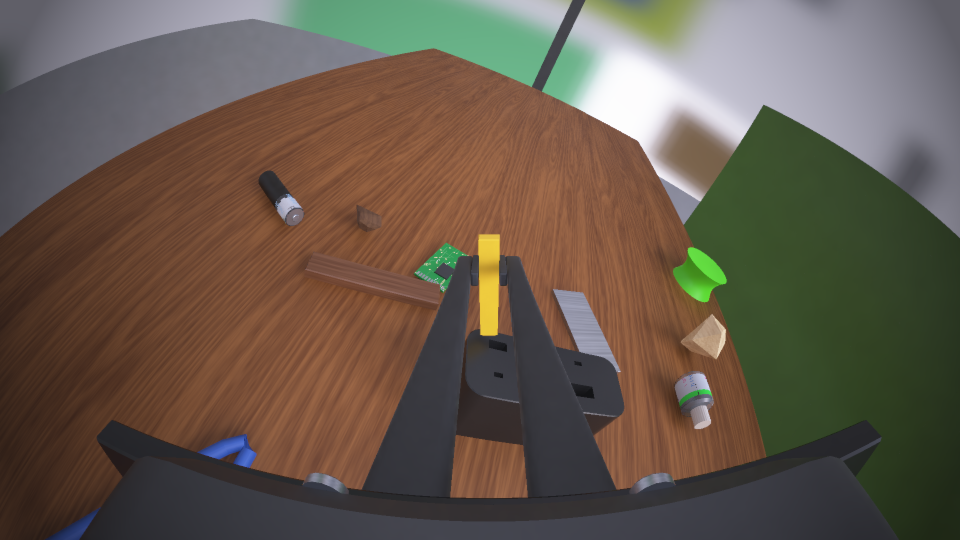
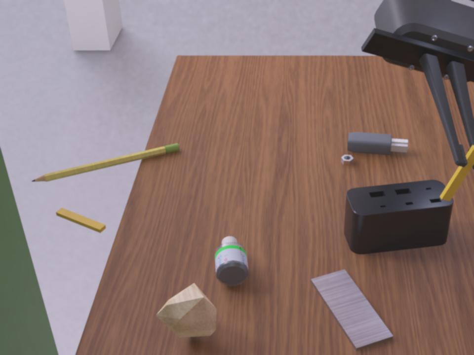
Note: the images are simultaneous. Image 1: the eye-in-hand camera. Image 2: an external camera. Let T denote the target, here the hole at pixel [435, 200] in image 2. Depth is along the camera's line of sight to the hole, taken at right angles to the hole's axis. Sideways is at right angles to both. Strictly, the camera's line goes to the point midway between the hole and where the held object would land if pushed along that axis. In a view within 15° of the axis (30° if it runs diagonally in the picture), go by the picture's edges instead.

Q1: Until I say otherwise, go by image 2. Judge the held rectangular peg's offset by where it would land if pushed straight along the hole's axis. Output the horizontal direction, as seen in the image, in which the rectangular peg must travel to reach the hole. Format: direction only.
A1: left

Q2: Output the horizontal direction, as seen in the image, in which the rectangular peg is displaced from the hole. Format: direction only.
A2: right

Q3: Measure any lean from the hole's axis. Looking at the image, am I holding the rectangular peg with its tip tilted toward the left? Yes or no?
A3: Yes

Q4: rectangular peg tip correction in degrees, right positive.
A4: 20

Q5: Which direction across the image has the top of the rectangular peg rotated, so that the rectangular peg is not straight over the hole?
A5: Right

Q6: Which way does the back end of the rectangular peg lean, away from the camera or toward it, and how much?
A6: Away from the camera, 7 degrees.
